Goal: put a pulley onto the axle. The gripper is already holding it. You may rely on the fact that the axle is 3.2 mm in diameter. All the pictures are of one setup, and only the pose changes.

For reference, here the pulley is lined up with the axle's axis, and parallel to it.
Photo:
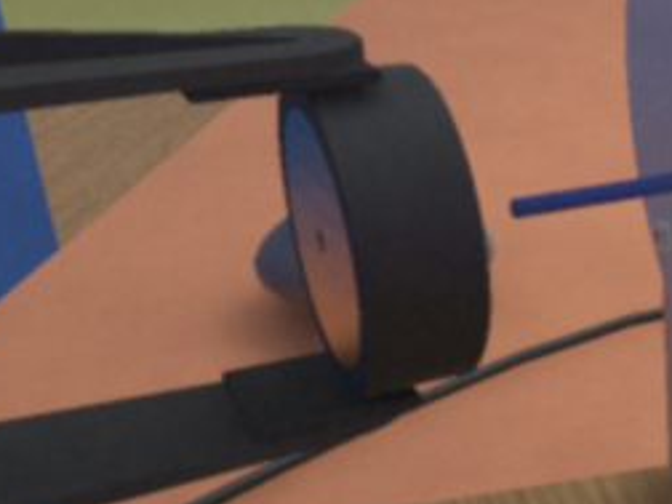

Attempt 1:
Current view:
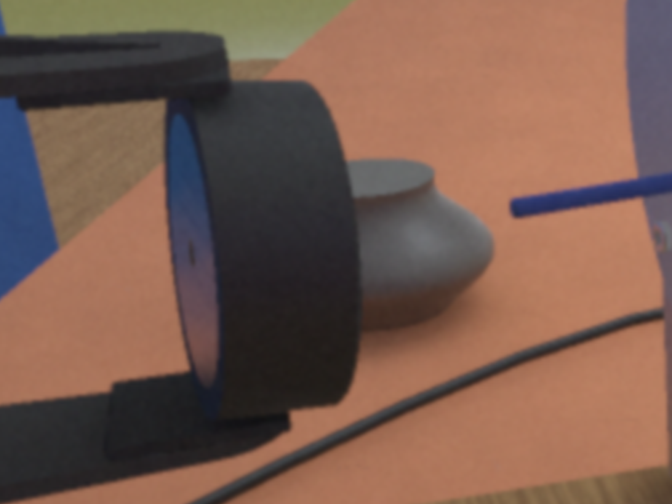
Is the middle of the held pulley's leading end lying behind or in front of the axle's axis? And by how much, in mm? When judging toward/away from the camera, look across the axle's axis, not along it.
Behind, 1.1 mm
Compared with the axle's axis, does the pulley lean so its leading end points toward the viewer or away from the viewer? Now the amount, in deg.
Away, 2.3 degrees
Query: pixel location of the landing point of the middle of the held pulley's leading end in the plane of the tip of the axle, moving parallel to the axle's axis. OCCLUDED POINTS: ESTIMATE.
(510, 214)

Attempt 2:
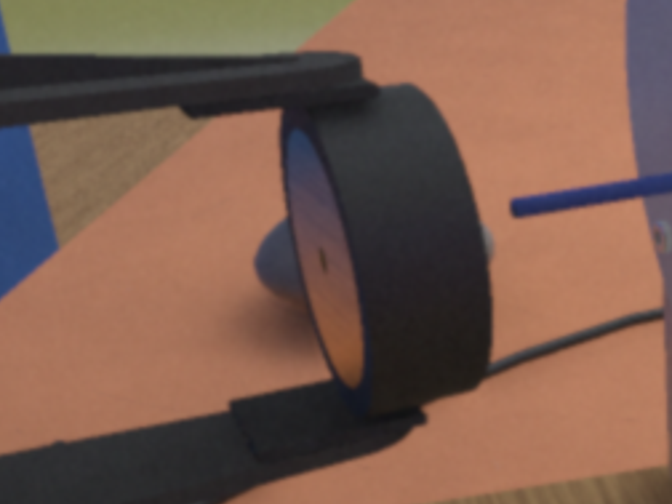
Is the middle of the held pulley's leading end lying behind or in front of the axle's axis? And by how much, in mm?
Behind, 0.5 mm
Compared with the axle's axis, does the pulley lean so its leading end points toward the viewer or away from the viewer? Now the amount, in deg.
Away, 0.1 degrees
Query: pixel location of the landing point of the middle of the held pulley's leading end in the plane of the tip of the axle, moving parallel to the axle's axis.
(514, 227)

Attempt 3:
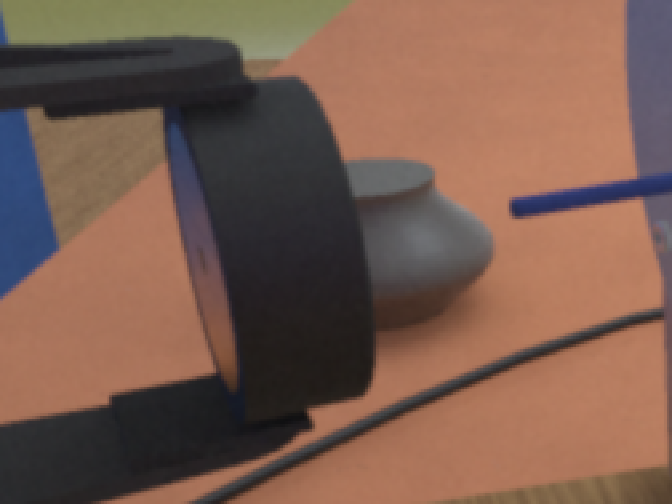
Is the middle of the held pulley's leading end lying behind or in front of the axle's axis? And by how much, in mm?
Behind, 0.1 mm
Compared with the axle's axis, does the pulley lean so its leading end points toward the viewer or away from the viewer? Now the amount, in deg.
Away, 0.1 degrees
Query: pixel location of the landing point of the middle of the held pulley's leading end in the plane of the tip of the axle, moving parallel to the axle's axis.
(511, 209)

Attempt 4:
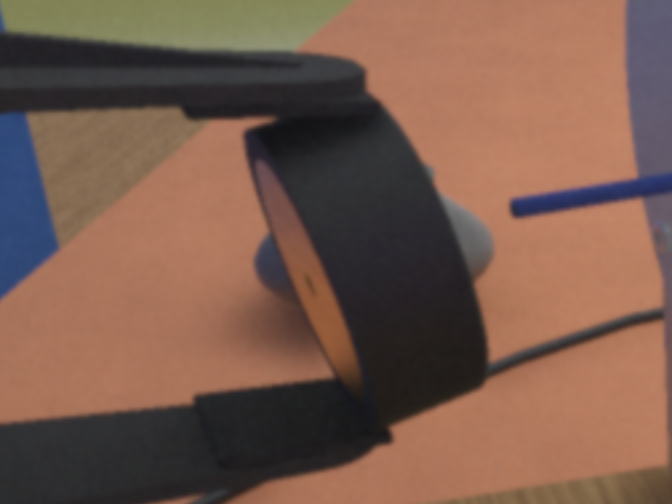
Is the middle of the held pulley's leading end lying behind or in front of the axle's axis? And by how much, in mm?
Behind, 0.5 mm
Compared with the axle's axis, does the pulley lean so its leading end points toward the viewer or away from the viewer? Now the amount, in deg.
Toward, 2.3 degrees
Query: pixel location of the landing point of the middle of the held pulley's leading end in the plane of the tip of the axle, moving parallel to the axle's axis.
(514, 227)

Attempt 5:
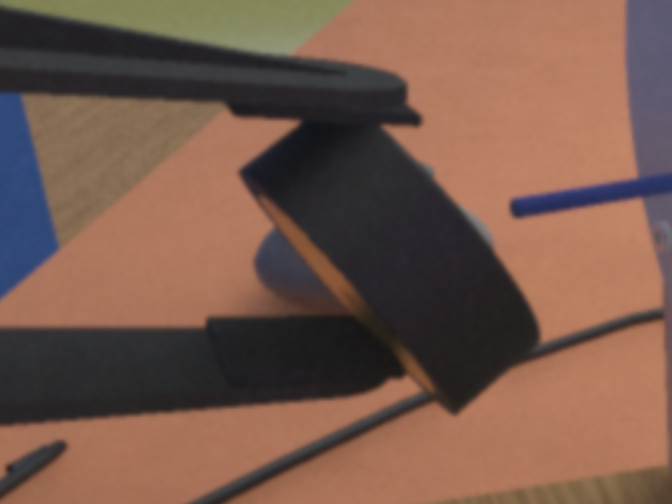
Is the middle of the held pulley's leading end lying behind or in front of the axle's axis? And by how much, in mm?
Behind, 1.0 mm
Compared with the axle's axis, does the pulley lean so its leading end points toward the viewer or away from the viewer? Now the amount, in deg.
Toward, 5.0 degrees
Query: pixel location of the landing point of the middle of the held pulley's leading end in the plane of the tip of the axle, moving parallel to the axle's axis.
(510, 212)

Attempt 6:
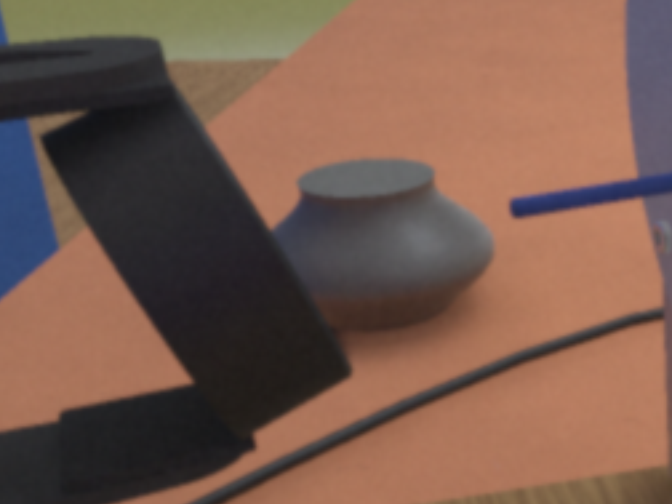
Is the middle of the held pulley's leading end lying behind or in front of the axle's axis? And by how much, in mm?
In front, 4.6 mm
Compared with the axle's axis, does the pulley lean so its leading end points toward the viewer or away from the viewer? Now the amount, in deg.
Toward, 6.7 degrees
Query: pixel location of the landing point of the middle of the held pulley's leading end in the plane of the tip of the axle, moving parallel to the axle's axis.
(518, 189)
